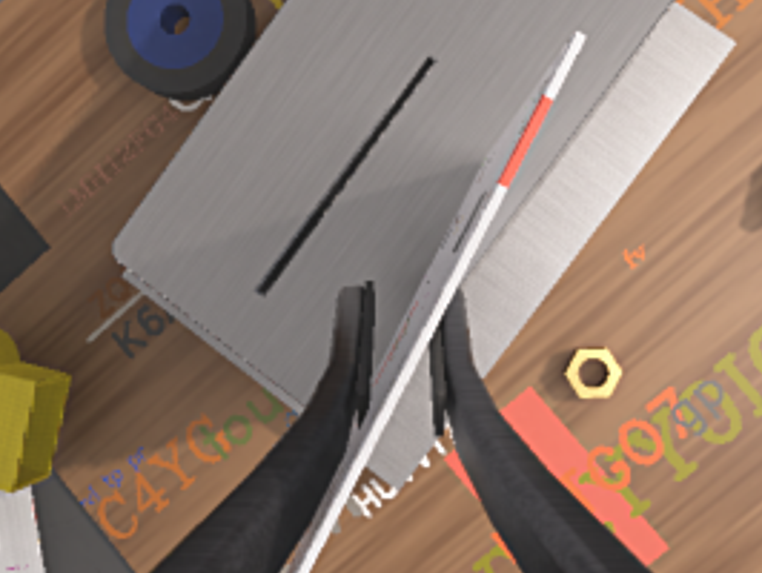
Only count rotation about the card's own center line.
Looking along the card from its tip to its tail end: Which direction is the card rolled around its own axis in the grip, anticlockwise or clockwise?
Anticlockwise

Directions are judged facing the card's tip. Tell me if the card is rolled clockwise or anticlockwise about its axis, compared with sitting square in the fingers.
Anticlockwise

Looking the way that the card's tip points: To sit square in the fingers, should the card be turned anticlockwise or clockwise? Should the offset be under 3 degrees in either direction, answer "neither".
Anticlockwise

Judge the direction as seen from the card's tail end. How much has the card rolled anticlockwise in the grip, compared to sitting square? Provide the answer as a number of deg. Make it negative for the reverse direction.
-27.1
